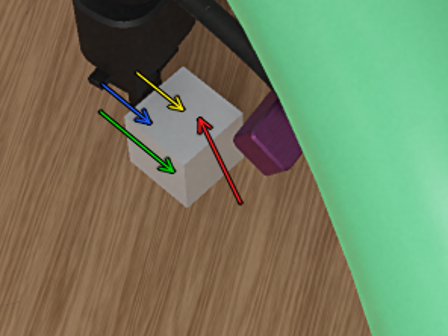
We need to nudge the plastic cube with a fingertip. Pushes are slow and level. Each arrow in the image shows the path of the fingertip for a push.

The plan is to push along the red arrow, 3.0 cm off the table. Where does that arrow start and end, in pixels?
From (240, 202) to (199, 119)

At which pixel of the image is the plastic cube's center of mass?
(185, 137)

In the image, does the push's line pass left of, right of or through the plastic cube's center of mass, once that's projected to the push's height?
Right of it

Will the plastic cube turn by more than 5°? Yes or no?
Yes
